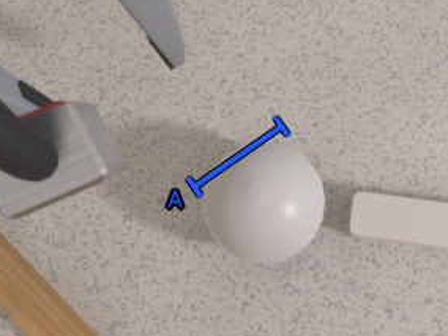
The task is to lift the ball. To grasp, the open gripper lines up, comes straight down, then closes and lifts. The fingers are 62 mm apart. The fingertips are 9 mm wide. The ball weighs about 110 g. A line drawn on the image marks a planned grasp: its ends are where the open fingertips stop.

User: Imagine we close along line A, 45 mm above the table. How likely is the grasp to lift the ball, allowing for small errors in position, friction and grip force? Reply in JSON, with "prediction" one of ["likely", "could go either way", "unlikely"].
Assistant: {"prediction": "unlikely"}
